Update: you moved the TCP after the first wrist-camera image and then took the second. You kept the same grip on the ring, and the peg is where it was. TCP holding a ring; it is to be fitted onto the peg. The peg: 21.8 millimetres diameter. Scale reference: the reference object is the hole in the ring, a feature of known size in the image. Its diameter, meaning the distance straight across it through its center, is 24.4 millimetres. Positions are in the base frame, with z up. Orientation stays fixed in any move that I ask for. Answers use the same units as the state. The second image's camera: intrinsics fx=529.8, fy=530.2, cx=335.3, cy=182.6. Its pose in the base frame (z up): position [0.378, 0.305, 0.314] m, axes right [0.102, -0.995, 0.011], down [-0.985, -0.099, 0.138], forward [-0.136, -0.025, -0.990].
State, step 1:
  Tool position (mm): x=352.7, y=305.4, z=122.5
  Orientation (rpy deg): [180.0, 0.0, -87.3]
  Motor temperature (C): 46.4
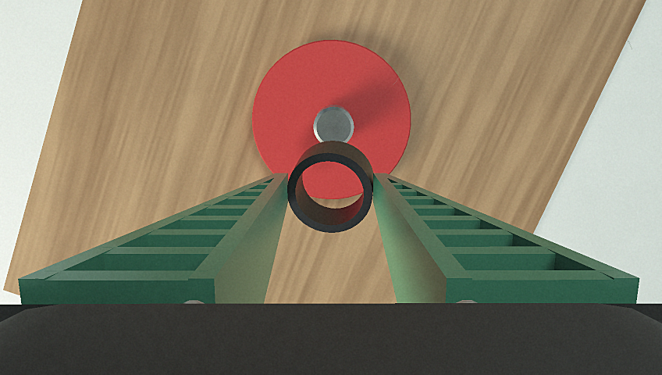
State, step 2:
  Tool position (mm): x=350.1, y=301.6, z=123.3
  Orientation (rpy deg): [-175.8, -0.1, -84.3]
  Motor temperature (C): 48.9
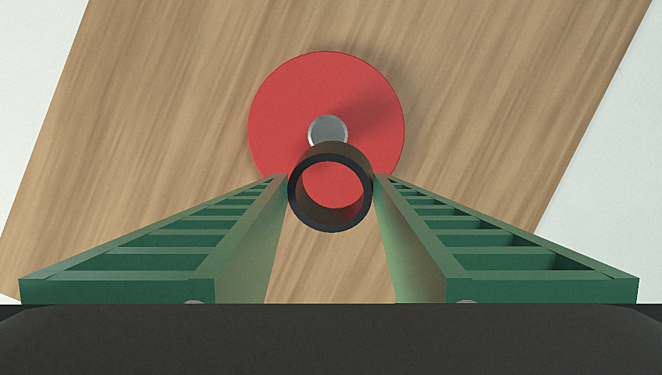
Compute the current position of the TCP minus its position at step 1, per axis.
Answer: x=-2.6, y=-3.8, z=0.8
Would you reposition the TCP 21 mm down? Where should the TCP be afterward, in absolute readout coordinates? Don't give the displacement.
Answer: x=350.1, y=301.6, z=102.3
